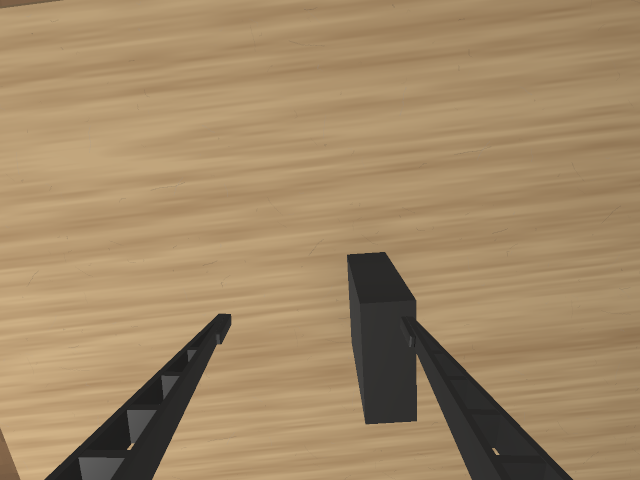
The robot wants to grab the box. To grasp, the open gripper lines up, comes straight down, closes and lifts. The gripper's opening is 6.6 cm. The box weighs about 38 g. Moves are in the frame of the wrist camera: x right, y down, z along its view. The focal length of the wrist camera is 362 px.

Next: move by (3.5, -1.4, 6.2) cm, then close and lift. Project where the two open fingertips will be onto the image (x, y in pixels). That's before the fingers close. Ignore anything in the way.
(321, 270) and (438, 272)

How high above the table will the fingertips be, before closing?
5.0 cm

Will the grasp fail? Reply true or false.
true

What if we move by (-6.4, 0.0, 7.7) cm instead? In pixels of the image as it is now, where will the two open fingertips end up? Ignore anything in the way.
(155, 291) and (265, 292)

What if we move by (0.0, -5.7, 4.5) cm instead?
(253, 189) and (380, 192)

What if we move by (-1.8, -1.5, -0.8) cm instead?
(176, 283) and (355, 286)

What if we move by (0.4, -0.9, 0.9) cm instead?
(246, 293) and (405, 296)
